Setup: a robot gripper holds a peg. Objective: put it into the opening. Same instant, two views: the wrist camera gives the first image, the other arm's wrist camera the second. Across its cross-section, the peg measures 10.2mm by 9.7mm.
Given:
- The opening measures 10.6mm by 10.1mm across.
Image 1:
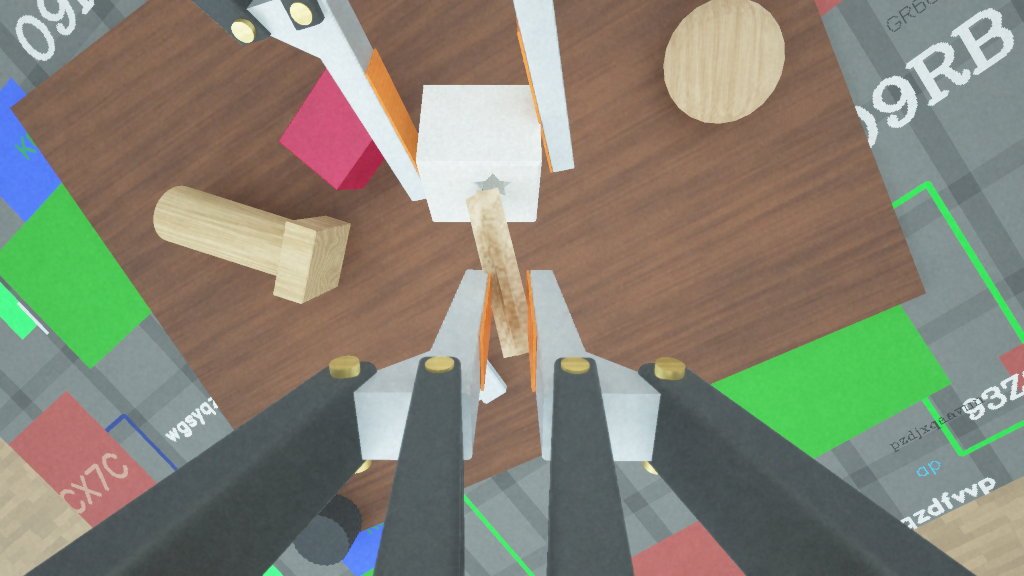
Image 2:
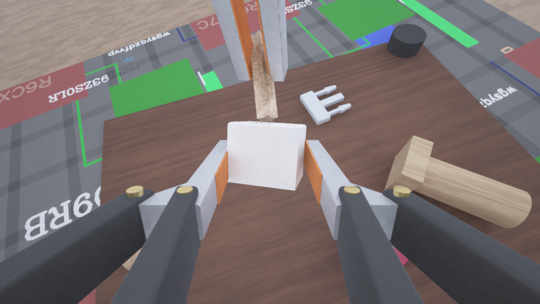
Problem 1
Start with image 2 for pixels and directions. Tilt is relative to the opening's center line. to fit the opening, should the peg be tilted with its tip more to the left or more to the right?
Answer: left
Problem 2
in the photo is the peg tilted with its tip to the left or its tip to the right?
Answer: right
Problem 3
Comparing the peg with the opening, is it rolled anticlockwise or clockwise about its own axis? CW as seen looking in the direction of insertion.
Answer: anticlockwise
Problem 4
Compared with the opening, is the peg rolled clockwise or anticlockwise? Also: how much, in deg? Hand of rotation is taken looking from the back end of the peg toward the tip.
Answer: anticlockwise, 21°
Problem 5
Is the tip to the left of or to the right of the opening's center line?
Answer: right
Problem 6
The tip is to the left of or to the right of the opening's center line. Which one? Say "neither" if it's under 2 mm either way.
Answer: right
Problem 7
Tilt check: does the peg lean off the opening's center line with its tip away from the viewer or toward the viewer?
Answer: toward
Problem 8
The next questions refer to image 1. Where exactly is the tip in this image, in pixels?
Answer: [483, 194]
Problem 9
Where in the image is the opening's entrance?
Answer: [493, 186]
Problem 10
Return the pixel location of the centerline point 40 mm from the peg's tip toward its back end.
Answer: [517, 332]
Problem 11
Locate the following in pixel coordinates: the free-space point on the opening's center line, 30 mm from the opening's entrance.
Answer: [491, 283]
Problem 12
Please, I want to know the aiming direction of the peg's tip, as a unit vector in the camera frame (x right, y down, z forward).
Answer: [-0.24, -0.97, 0.09]
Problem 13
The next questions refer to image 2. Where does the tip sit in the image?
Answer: [267, 119]
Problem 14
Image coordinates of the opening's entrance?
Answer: [261, 123]
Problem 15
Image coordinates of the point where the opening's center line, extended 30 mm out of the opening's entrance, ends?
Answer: [264, 58]
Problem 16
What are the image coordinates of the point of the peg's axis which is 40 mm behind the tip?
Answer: [259, 46]
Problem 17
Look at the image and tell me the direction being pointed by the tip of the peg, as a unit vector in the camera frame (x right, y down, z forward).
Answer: [0.10, 0.97, -0.22]
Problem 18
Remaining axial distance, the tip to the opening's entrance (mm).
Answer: 2.1 mm
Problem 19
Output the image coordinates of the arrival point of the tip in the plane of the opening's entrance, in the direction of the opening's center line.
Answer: [267, 123]
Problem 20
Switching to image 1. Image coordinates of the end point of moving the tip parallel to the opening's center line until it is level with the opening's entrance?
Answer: [483, 188]
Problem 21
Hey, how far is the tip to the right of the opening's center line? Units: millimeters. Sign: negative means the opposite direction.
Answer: -2.7
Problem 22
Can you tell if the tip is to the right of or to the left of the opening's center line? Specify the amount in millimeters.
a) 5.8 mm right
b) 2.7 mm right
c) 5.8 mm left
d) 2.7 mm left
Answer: d
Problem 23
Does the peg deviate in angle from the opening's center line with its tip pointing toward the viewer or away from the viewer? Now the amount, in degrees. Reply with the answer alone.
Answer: toward, 18°
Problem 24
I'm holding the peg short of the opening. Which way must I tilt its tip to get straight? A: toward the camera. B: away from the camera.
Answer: B
